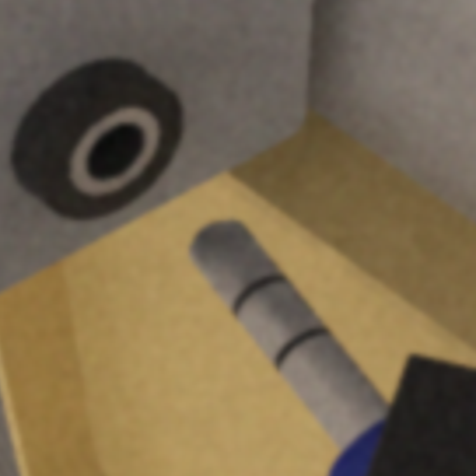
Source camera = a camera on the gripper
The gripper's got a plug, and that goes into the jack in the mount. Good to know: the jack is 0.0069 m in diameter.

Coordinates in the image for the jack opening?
[115, 151]

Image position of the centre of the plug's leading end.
[212, 235]

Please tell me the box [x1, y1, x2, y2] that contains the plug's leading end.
[192, 220, 232, 251]

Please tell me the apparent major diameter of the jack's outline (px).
72

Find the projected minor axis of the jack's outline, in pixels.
45

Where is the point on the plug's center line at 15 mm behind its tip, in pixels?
[295, 339]

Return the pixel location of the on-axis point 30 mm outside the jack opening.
[346, 327]

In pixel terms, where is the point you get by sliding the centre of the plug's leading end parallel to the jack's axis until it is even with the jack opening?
[147, 185]

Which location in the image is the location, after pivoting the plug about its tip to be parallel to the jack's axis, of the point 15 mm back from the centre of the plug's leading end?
[322, 319]

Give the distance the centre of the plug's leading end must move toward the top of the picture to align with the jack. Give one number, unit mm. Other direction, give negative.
+1

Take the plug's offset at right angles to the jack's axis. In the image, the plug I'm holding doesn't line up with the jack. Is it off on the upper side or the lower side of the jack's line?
lower

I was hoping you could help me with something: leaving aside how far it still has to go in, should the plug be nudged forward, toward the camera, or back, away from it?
forward

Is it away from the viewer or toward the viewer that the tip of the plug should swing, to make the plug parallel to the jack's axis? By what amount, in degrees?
4° toward

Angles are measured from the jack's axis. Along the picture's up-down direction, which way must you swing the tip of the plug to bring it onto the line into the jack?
Downward
